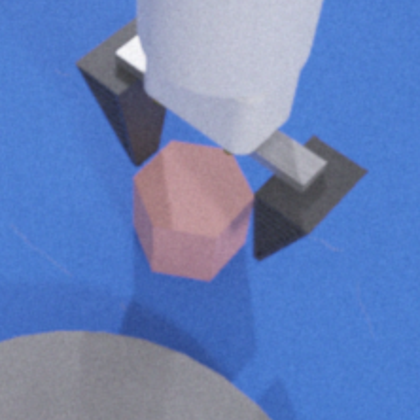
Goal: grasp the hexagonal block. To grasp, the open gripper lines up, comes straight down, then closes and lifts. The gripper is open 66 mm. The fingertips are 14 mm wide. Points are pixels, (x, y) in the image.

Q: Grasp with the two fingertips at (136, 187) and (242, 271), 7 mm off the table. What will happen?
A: It's held firmly, and lifts cleanly.
